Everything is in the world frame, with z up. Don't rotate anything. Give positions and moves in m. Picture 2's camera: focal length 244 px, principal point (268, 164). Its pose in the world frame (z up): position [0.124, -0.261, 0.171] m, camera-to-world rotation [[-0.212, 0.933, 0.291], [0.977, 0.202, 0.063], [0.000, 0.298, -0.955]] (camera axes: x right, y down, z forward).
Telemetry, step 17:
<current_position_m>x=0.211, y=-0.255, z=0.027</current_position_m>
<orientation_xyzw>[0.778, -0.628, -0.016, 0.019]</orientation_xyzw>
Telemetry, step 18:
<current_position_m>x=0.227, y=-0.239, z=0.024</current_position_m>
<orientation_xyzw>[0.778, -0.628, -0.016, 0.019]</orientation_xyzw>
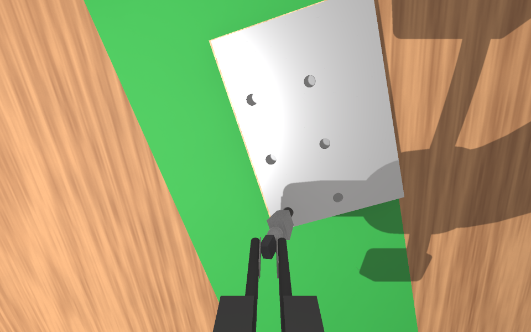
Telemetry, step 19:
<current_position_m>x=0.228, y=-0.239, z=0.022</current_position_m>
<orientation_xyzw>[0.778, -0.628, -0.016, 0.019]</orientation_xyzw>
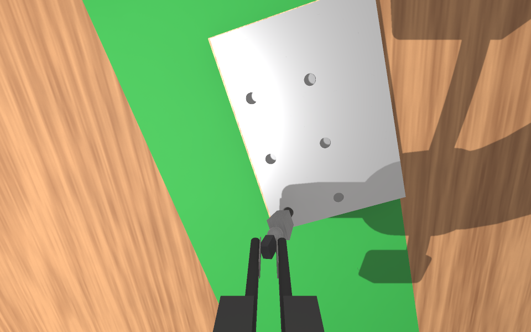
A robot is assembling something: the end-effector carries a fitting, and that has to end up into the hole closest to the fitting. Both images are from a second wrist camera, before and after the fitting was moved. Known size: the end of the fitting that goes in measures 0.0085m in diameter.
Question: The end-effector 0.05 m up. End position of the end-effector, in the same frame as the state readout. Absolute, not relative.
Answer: x=0.228, y=-0.239, z=0.072

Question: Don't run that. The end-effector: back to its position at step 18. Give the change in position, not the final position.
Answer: x=-0.001, y=0.000, z=0.002

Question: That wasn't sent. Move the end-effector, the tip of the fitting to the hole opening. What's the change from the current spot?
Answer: x=0.005, y=0.001, z=-0.010
